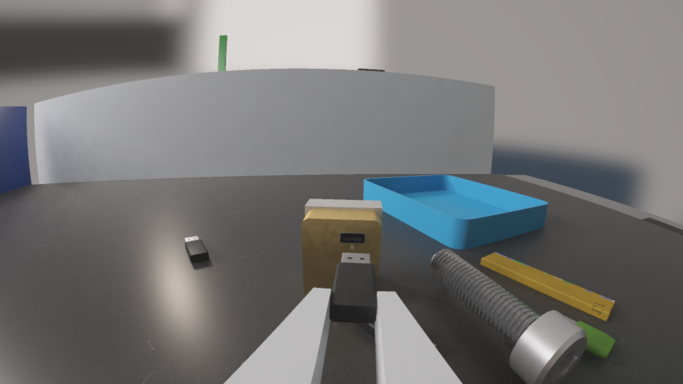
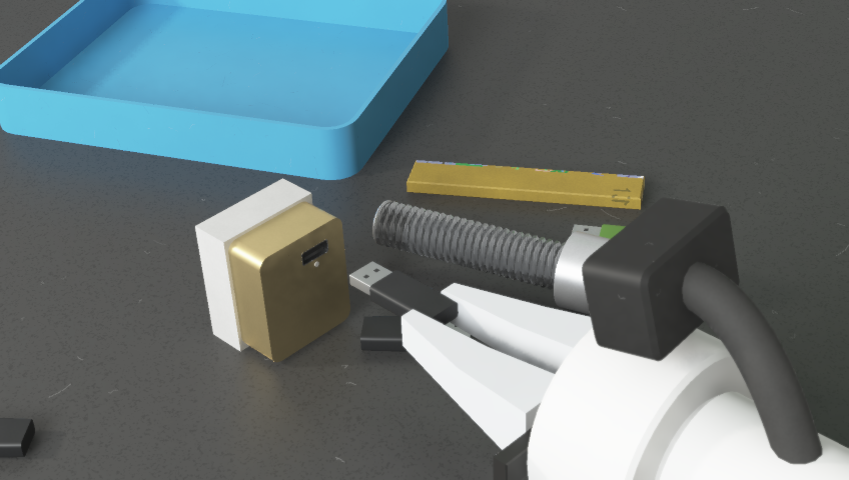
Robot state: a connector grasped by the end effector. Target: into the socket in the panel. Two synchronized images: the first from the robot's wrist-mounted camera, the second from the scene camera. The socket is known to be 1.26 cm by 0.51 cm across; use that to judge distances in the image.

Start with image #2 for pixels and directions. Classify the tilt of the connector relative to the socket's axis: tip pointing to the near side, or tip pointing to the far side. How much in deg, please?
0°
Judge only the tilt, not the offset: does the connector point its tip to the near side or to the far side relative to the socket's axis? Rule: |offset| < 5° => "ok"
ok
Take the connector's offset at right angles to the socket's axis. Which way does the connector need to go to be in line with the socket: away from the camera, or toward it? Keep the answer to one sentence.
It needs to go toward the camera.
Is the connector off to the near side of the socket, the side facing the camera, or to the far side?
far
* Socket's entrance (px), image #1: (352, 238)
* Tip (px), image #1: (356, 257)
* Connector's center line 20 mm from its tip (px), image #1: (354, 279)
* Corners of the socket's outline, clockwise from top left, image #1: (340, 233), (365, 233), (364, 243), (340, 242)
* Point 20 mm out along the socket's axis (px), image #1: (351, 254)
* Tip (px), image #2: (361, 272)
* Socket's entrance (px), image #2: (315, 252)
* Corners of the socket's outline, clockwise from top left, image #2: (302, 254), (326, 239), (327, 250), (303, 265)
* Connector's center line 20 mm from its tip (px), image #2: (399, 293)
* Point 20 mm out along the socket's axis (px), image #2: (351, 272)
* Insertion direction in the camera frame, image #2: [-0.72, -0.36, 0.60]
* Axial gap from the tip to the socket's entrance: 0.0229 m
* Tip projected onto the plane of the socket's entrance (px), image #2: (319, 249)
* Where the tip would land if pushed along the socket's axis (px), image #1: (357, 238)
